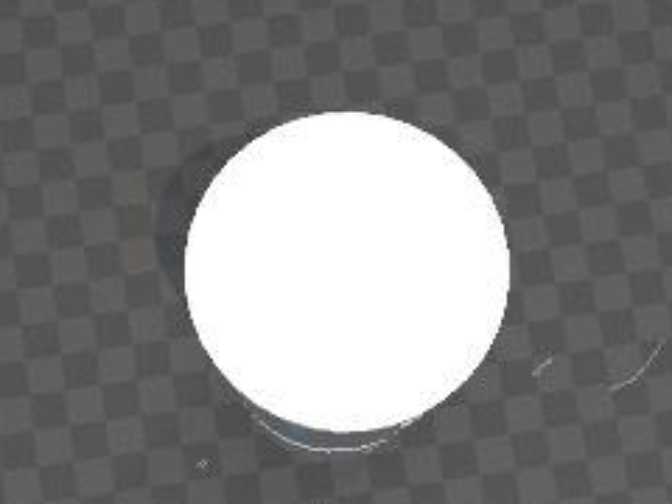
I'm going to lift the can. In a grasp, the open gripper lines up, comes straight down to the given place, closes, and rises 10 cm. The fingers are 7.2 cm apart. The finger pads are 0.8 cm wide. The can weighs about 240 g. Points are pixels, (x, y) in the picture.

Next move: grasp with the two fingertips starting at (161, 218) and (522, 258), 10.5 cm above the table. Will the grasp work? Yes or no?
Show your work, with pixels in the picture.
Way in: clear.
The fingers overlap it by 2.9 cm from their tips.
Width at the pads: 4.8 cm
Once gripped, the pads press on it about 15° from head-on.
Weight: about 240 g
Center of mass: (335, 341), 1.4 cm horizontally from the middle of where it's gripped
The pads can hold that.
Answer: Yes
